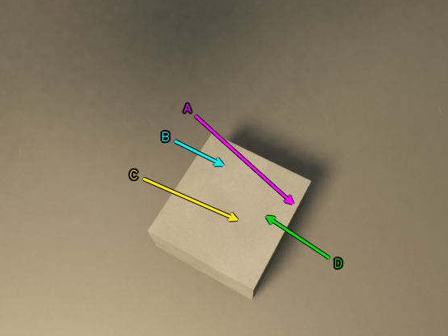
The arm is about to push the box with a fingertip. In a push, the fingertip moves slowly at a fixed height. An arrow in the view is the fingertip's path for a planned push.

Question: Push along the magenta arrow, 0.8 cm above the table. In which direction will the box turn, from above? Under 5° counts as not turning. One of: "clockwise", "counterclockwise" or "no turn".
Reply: clockwise
